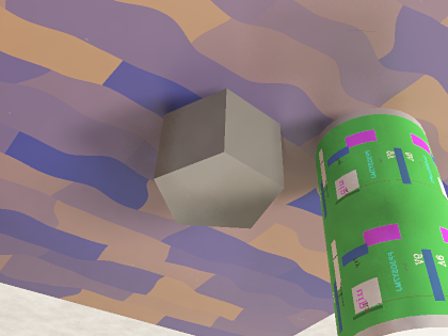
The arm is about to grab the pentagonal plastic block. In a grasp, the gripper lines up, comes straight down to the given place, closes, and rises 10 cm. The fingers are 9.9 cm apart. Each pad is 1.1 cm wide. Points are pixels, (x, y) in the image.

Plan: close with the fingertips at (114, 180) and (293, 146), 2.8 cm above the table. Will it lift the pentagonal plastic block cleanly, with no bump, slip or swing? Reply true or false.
true
